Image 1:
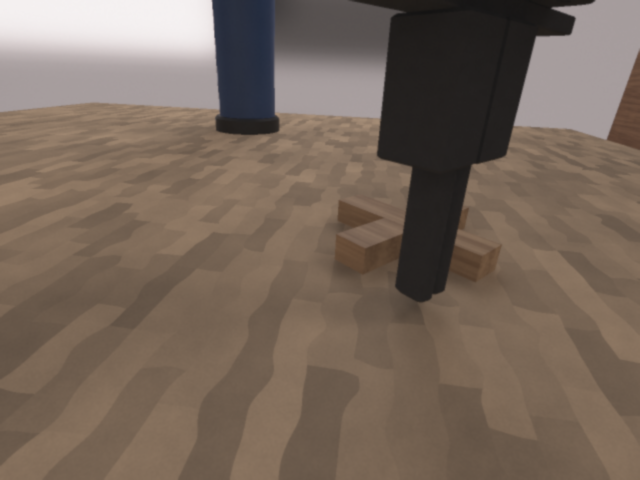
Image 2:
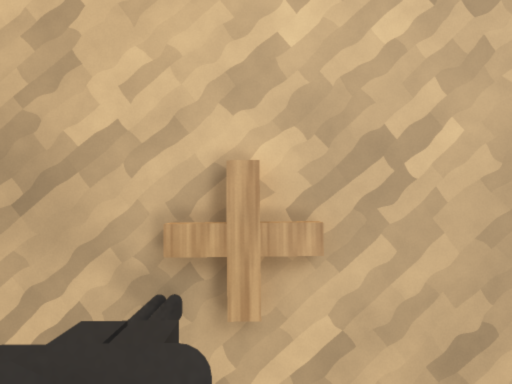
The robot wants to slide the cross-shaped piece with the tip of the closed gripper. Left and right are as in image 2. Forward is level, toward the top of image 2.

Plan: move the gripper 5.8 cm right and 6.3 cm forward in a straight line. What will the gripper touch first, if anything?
The cross-shaped piece
